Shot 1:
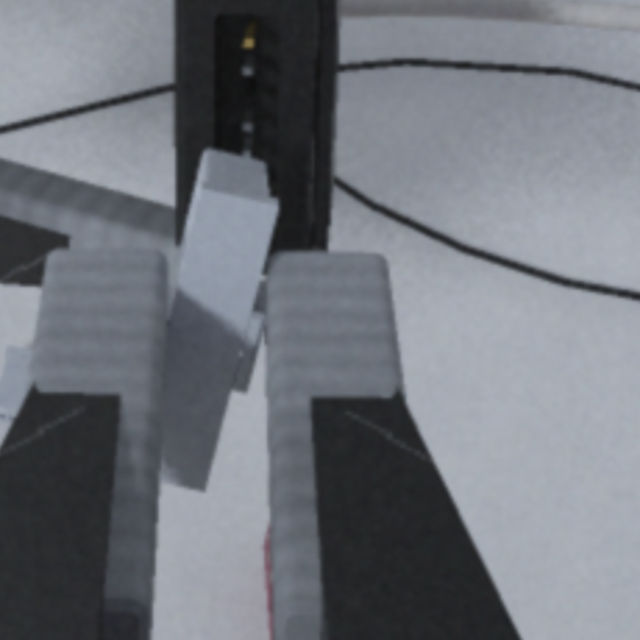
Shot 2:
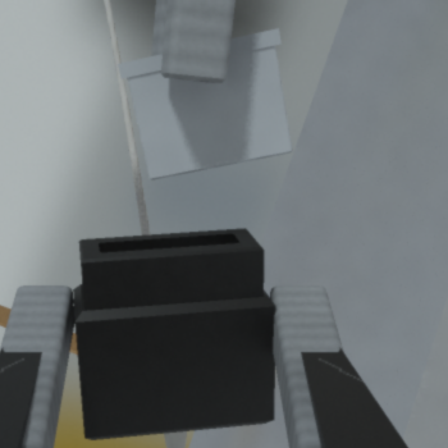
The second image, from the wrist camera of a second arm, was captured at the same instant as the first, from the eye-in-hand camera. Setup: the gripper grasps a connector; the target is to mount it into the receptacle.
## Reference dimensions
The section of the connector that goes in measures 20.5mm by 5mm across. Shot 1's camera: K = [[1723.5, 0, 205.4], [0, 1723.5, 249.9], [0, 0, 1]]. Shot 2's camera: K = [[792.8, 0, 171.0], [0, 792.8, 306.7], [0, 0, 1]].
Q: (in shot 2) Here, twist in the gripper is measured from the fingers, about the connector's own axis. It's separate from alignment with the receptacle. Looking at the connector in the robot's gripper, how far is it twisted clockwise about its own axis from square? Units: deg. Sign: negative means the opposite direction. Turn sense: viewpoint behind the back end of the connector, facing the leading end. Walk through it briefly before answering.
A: Across its leading end, its midline runs from (151, 178) to (292, 150)
Square in the fingers, that would run from (151, 180) to (289, 148)
So it's rolled about 13° clockwise
So: 13
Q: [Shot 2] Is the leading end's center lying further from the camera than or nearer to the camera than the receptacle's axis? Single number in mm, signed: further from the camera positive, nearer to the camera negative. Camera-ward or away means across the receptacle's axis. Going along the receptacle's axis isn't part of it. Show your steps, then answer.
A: Shot 2: leading end at (220, 164), receptacle at (168, 242)
Shot 1: leading end at (205, 276), receptacle at (245, 134)
Let g be the gap along the axis, d the offset away from shot 2's camera, and s the offset to the right in shot 2
s ≈ 7.9 mm
In shot 2 it looks 10.9 mm out along the axis: 0.96 g + 0.28 d - 0.01 s = 10.9
In shot 1 it looks -0.8 mm across the axis (right is positive): 1.0 d + 0.03 s = -0.8
Solving: g = 11.7 mm, d = -1.0 mm
So: -1.0
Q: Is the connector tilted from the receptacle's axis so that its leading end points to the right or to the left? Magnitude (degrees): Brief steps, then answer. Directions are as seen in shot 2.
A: Leading end at (220, 164)
10 mm back along its center line: (207, 93)
If it were straight, that would be at (219, 92)
The difference has a component of 12.5 px to the left
At about 7.21 px/mm, that's 12.5 / 7.21 = 1.7 mm
Its back end leans asin(1.7 / 10) = 10° that way, so its leading end points to the right
So: right, 10°
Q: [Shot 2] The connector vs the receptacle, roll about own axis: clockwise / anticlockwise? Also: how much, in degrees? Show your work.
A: Across its leading end, its midline runs from (151, 178) to (292, 150)
Matched to the receptacle, that would run from (151, 180) to (289, 148)
So it's rolled about 13° clockwise
So: clockwise, 13°
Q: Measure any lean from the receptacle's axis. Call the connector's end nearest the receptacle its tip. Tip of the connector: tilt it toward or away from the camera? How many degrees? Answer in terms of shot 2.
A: Away, 4°
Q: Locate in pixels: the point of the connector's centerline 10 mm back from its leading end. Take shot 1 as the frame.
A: (204, 315)
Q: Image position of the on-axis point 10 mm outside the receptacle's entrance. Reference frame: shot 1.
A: (235, 180)
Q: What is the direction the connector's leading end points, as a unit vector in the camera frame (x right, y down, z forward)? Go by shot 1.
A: [0.01, -0.28, 0.96]
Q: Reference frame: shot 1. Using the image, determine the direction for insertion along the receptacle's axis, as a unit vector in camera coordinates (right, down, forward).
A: [0.10, -0.43, 0.90]
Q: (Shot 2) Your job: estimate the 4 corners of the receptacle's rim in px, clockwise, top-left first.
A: (98, 242), (233, 233), (240, 243), (99, 253)
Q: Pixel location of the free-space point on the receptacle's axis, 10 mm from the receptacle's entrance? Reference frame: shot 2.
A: (166, 176)
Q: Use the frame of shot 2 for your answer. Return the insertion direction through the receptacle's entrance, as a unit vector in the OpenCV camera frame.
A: [0.03, 0.93, 0.36]
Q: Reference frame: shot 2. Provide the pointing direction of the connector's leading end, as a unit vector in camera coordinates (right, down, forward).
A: [0.21, 0.93, 0.29]
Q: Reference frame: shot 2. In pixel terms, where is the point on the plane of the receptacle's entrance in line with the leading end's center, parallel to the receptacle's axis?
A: (221, 243)
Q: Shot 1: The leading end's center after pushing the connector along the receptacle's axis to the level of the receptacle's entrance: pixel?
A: (219, 216)
